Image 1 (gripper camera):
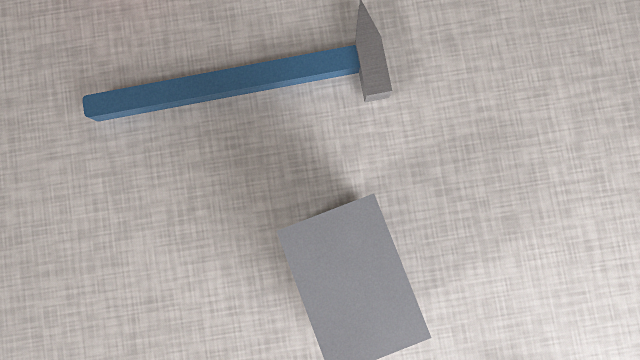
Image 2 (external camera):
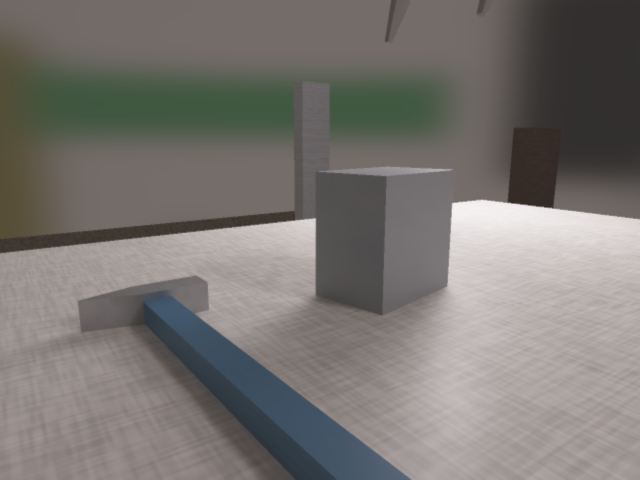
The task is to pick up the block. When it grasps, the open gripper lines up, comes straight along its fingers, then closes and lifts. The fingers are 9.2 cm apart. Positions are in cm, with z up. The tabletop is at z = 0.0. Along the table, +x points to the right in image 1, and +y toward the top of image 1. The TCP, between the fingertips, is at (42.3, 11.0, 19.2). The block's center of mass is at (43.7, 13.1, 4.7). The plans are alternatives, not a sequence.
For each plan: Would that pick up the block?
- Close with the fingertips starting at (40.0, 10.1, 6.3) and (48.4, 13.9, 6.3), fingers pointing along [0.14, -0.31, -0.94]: Yes.
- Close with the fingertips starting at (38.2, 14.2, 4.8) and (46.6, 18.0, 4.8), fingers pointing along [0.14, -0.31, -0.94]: Yes.
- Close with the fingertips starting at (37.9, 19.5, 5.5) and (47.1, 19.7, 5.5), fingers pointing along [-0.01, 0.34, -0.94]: No.
